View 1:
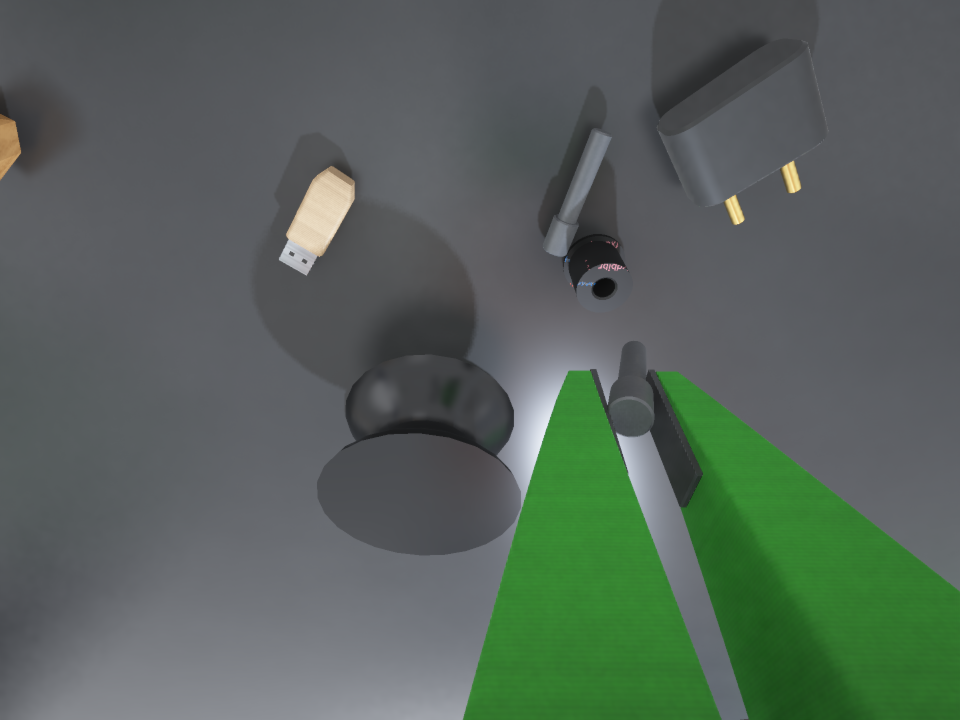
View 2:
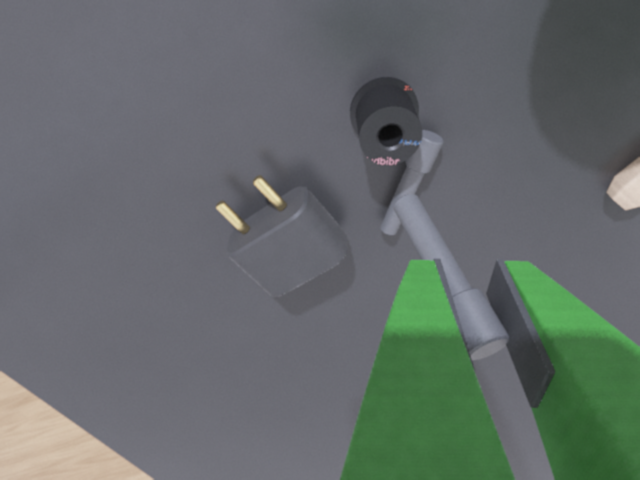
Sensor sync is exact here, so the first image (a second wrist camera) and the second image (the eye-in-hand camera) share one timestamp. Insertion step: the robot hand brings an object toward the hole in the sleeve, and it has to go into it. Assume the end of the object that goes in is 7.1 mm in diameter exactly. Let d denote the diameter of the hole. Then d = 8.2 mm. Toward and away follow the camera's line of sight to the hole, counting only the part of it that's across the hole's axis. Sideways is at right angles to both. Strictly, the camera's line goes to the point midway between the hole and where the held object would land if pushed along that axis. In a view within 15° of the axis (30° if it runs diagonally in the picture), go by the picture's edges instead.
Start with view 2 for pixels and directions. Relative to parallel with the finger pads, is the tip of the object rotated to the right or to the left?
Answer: left
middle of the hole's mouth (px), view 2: [390, 136]
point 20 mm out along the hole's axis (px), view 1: [616, 318]
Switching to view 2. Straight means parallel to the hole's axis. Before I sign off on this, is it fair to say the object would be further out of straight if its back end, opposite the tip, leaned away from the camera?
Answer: Yes
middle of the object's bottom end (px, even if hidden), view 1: [634, 351]
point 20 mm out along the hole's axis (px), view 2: [398, 166]
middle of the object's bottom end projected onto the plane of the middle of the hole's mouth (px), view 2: [388, 137]
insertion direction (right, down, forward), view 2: [0.01, -0.62, 0.79]
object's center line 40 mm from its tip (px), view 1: [630, 409]
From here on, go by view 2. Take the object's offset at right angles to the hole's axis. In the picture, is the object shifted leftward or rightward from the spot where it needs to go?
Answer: It's shifted leftward.
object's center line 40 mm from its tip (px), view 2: [479, 332]
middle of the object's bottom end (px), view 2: [405, 202]
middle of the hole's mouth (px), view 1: [604, 288]
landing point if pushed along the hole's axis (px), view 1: [606, 288]
